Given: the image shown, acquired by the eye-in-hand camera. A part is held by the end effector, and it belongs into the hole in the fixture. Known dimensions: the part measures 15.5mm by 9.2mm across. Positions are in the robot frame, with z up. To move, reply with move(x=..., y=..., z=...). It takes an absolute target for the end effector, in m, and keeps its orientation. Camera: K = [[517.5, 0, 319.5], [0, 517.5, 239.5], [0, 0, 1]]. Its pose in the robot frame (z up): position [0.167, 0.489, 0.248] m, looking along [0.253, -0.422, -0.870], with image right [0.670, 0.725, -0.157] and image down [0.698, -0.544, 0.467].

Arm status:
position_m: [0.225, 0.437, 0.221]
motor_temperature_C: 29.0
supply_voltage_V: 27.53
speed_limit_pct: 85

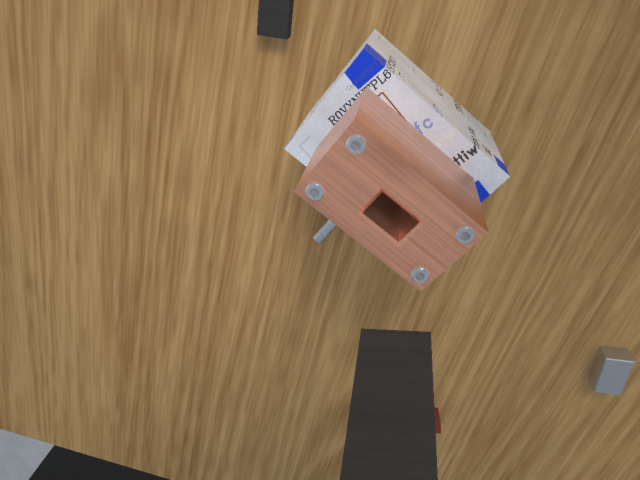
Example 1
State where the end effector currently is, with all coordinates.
[0.225, 0.437, 0.221]

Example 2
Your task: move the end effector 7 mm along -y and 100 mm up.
move(x=0.225, y=0.430, z=0.321)

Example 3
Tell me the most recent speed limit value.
85%

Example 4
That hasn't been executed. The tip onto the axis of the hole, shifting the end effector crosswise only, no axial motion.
move(x=0.223, y=0.434, z=0.221)
